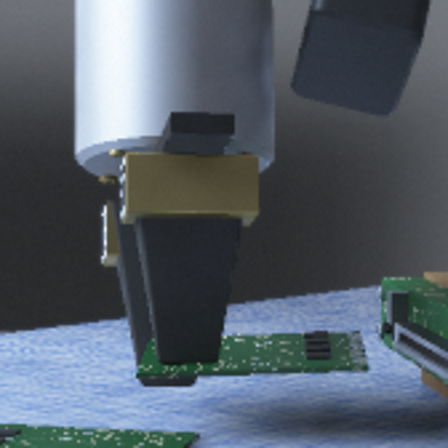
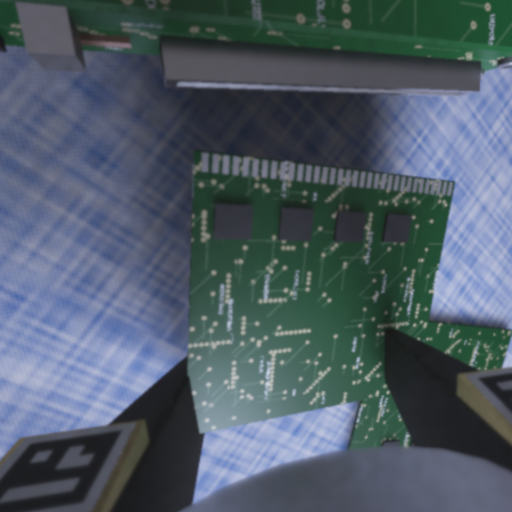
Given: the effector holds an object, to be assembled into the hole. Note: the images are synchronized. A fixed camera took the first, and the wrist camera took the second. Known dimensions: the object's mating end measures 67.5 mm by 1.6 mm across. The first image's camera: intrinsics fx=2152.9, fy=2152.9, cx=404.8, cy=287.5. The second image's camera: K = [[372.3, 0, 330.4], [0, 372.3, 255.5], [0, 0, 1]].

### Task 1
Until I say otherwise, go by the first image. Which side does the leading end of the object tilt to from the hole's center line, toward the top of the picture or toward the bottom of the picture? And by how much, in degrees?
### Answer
2° up
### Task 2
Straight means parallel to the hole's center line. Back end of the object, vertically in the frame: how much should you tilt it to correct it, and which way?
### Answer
2°, up
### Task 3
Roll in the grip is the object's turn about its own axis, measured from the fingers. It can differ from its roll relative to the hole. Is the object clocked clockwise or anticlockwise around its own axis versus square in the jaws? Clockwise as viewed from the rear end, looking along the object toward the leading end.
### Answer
Clockwise
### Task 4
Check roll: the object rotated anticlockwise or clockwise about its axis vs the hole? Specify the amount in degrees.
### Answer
1° clockwise
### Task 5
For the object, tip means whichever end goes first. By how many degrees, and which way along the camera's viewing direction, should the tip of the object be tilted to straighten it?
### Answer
9° away from the camera
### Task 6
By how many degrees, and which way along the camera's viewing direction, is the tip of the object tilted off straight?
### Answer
9° toward the camera
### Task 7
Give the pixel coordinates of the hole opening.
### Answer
[420, 350]
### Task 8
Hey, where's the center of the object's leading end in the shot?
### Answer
[364, 350]
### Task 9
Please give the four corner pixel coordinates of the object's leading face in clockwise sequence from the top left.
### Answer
[360, 331], [368, 364], [369, 370], [360, 336]
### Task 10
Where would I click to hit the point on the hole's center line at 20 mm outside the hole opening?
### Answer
[354, 350]
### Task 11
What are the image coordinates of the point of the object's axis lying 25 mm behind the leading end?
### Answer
[279, 352]
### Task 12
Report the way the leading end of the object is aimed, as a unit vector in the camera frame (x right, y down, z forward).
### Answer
[1.00, -0.03, 0.06]
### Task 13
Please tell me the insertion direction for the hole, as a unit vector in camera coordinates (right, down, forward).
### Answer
[0.98, 0.01, 0.21]
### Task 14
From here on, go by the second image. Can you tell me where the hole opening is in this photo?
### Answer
[343, 89]
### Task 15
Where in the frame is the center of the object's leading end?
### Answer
[346, 168]
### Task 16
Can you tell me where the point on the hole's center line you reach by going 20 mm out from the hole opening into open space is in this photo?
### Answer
[347, 181]
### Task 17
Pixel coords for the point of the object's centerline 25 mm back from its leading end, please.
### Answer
[333, 270]
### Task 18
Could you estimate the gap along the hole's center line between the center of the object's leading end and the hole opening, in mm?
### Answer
17.0
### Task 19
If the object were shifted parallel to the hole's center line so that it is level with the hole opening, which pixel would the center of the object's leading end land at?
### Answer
[343, 89]
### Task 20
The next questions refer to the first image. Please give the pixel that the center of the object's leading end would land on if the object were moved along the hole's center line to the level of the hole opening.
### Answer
[420, 350]
